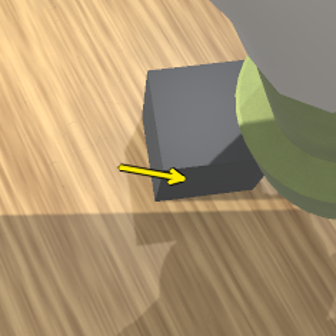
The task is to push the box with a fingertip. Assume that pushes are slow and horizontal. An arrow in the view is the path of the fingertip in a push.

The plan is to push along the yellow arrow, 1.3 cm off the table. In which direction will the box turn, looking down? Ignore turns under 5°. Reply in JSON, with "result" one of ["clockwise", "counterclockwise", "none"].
{"result": "counterclockwise"}
